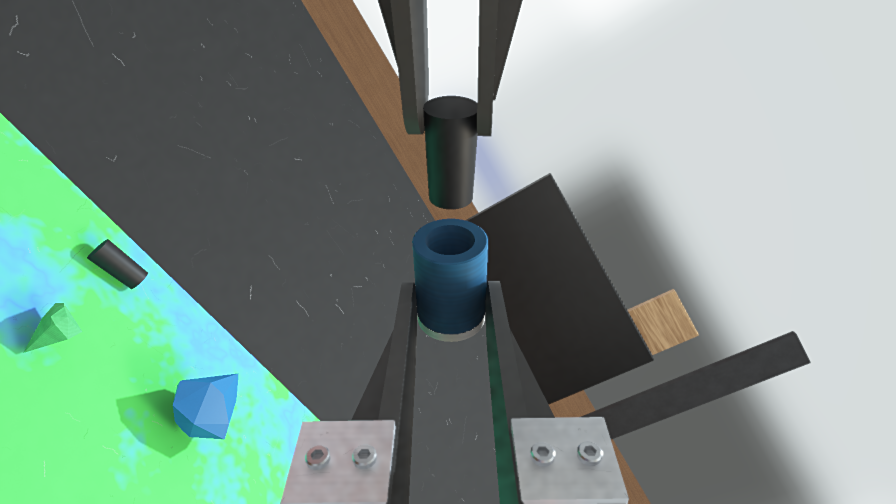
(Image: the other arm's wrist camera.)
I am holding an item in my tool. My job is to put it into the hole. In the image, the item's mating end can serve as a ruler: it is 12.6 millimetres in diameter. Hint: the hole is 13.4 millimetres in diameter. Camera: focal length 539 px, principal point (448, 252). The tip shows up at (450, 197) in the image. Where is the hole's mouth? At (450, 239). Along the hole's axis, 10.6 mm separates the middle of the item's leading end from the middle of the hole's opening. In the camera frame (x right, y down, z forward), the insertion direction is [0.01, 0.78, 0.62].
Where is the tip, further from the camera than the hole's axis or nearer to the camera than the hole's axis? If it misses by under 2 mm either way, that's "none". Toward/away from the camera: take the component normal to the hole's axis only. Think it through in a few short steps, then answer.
Tip at (450, 197), hole at (450, 239)
Gap along the axis ≈ 10.6 mm
Pushed straight in, it lands at (451, 229)
Its miss has a component of 10.2 px further from the camera
Scale that way ≈ 2.19 px/mm
Offset = 10.2 / 2.19 = 4.7 mm
Answer: further

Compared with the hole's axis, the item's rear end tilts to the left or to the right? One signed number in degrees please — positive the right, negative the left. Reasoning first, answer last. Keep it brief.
Tip at (450, 197)
20 mm back along its center line: (451, 127)
If it were straight, that would be at (449, 127)
The difference has a component of 1.3 px to the right
At about 4.14 px/mm, that's 1.3 / 4.14 = 0.3 mm
Its rear end leans asin(0.3 / 20) = 1° that way, so its tip points to the left
Answer: 1

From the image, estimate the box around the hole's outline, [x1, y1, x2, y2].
[425, 225, 474, 255]

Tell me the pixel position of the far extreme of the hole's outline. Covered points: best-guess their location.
(449, 225)

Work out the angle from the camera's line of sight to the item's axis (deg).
57°

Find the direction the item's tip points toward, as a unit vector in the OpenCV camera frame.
[0.00, 0.78, 0.63]
